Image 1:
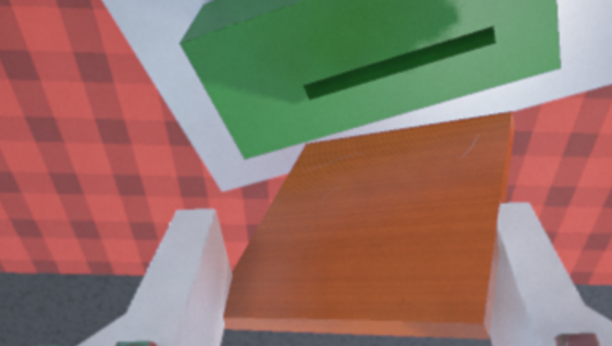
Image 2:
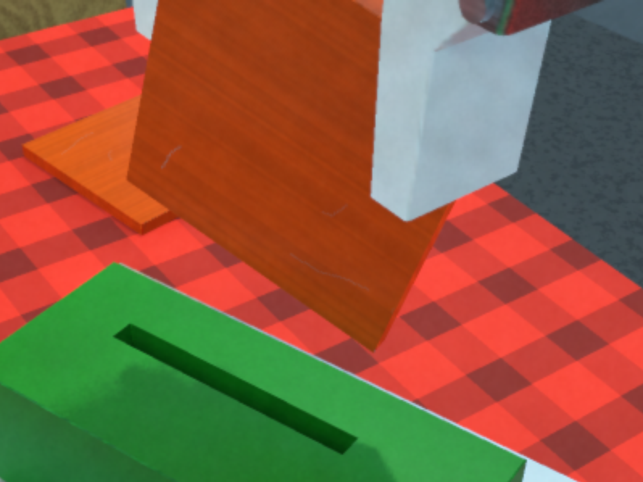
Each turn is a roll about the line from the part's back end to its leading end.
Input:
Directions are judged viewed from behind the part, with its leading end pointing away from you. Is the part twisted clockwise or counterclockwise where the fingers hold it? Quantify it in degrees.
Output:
counterclockwise, 21°
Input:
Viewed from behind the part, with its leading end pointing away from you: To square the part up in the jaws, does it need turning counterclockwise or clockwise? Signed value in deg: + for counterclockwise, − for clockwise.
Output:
-21
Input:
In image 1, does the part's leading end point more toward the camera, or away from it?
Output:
away
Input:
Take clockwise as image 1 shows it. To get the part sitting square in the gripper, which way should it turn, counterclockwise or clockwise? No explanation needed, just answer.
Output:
clockwise
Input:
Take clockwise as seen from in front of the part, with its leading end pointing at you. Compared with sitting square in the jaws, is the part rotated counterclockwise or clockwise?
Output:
clockwise
